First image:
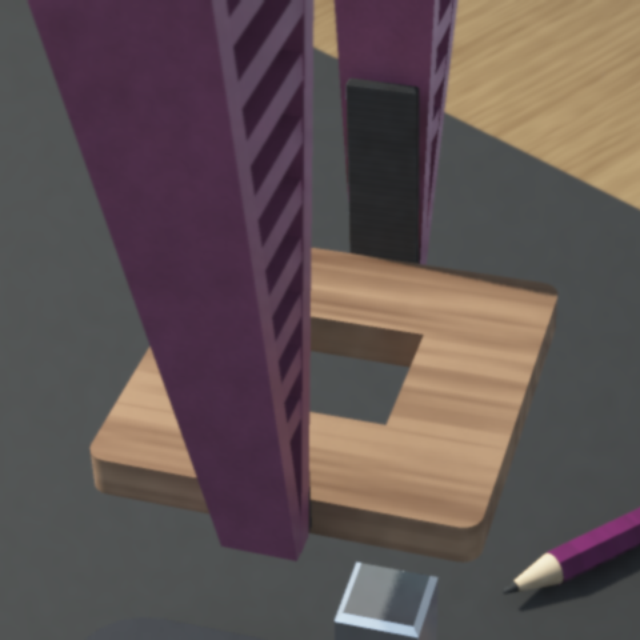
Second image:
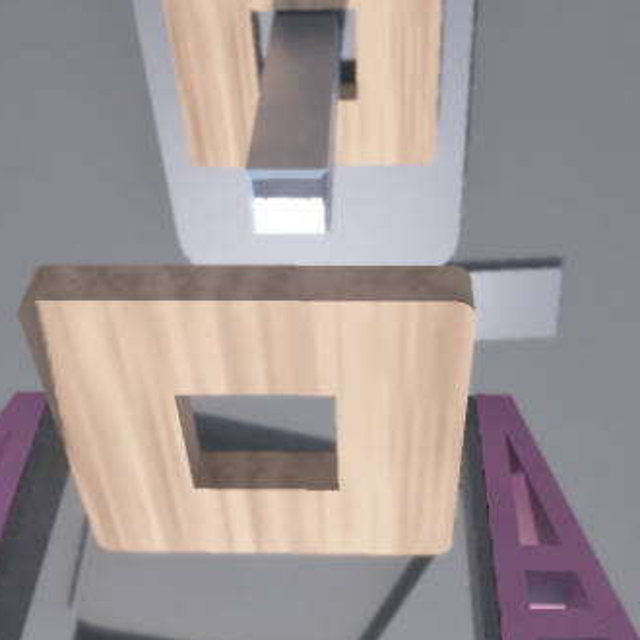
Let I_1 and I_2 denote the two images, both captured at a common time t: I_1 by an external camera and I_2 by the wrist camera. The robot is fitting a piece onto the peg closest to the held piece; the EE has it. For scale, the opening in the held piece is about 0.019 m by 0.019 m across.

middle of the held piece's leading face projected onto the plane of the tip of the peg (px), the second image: [283, 242]
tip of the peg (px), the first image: [386, 594]
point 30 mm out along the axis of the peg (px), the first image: [386, 432]
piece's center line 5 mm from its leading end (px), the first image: [334, 372]
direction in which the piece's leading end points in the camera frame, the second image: [0.03, -0.66, 0.75]
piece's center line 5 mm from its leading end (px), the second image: [261, 438]
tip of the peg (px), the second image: [288, 205]
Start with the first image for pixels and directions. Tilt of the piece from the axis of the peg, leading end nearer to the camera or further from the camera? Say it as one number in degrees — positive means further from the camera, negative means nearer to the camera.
0
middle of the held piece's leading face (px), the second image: [264, 407]
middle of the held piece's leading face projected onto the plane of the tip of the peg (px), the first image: [339, 578]
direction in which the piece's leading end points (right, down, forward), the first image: [0.04, 0.79, 0.61]
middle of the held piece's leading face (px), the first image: [335, 402]
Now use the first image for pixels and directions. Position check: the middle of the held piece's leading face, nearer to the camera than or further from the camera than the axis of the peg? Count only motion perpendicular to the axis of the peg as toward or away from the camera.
further
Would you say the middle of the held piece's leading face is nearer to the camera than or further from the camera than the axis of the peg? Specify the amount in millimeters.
3.2 mm further
